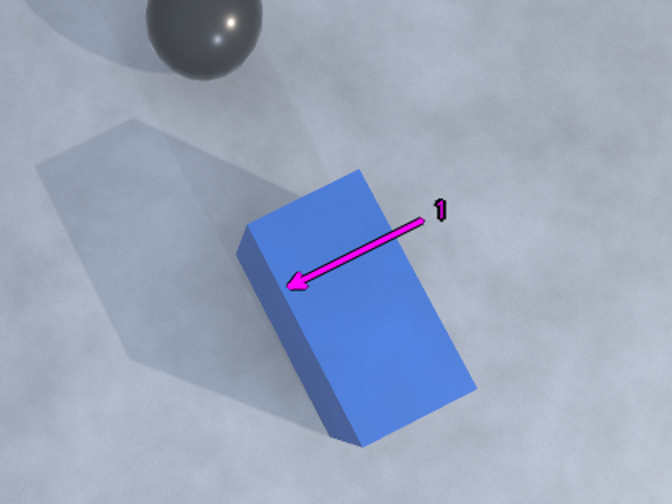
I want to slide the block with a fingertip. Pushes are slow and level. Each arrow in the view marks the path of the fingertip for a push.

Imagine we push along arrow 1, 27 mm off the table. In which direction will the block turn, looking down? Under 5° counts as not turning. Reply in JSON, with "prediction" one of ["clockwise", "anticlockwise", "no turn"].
{"prediction": "anticlockwise"}
